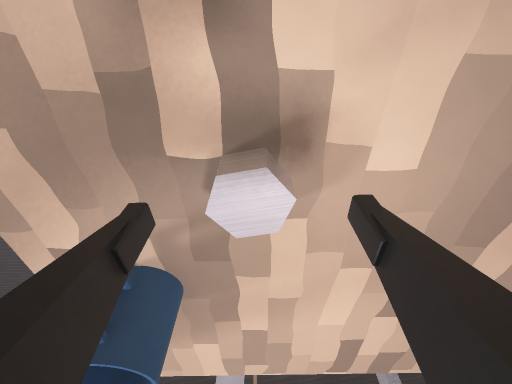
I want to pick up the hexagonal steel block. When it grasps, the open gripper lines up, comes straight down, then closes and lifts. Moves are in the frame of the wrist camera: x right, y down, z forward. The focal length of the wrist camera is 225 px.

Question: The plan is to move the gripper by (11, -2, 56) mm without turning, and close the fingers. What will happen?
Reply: It's held firmly, and lifts cleanly.
